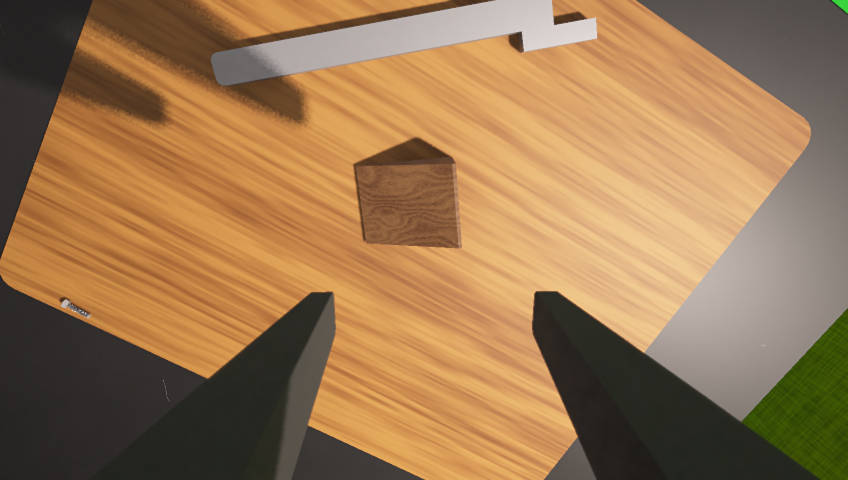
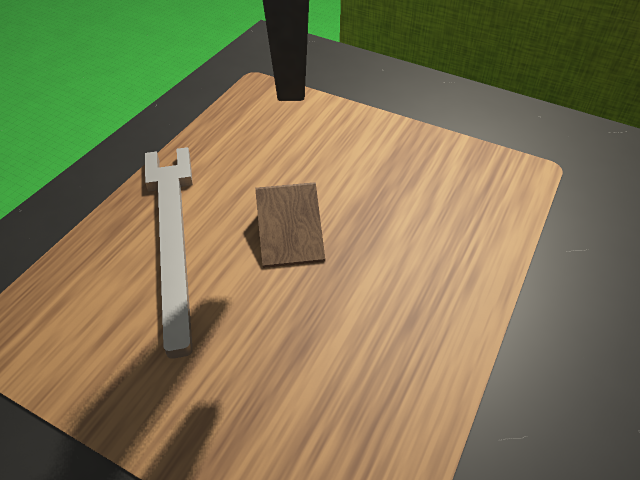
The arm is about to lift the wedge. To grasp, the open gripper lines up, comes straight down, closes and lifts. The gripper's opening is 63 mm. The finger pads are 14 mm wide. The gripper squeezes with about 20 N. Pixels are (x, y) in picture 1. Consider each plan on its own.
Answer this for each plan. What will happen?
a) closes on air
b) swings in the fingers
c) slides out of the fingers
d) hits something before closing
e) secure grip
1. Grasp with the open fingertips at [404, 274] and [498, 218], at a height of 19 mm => c
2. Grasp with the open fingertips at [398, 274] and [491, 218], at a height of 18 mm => c
